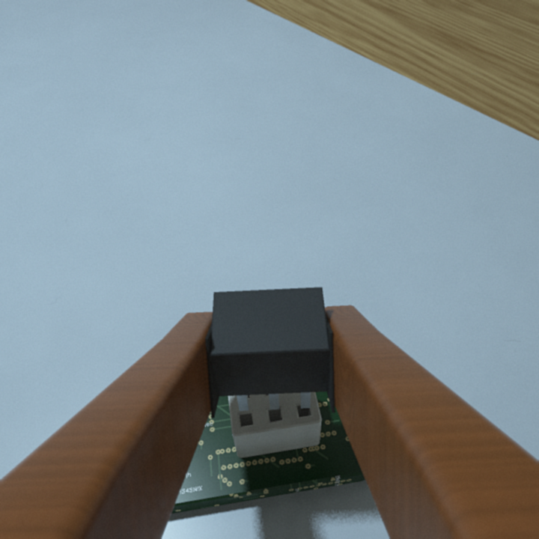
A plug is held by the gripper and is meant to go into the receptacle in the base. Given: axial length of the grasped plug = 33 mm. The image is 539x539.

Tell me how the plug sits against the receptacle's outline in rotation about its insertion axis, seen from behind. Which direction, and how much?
Clockwise, 7 degrees
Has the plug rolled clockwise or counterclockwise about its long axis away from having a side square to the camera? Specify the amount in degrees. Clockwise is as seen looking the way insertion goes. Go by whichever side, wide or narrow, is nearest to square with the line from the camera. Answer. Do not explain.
2° clockwise
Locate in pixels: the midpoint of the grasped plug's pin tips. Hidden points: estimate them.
(274, 391)
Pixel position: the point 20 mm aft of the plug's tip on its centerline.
(271, 351)
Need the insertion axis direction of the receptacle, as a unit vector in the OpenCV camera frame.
[0.04, 0.66, 0.75]
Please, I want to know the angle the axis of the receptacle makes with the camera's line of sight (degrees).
27
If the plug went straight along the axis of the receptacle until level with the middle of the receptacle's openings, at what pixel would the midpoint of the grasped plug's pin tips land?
(275, 403)
